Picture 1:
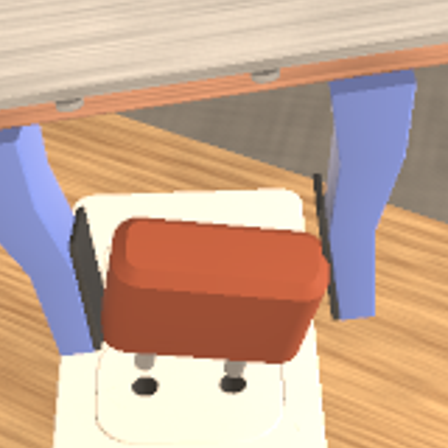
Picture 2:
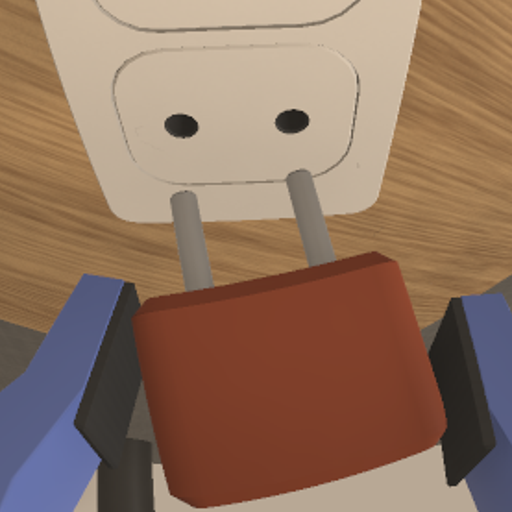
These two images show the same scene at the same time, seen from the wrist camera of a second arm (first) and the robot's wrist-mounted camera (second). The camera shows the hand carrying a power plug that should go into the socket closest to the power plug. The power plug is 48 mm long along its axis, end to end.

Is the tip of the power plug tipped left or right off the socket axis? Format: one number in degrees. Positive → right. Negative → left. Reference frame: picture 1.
-9
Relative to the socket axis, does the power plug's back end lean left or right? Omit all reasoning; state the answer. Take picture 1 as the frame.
Right
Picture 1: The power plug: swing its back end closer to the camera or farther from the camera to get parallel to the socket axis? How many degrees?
18 deg farther
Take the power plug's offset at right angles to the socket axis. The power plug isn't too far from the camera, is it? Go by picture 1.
No, it isn't.
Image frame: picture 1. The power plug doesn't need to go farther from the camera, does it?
Yes, it does.
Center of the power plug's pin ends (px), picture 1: (188, 366)
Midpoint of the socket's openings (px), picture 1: (188, 385)
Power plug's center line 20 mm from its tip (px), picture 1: (202, 322)
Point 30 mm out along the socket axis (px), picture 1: (183, 285)
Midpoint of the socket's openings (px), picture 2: (236, 124)
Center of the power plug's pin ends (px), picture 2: (240, 184)
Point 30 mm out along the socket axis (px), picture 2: (240, 285)
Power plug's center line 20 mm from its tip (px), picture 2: (268, 305)
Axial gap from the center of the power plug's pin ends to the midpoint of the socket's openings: 10.1 mm
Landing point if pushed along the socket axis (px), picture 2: (239, 139)
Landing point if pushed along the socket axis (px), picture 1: (190, 398)
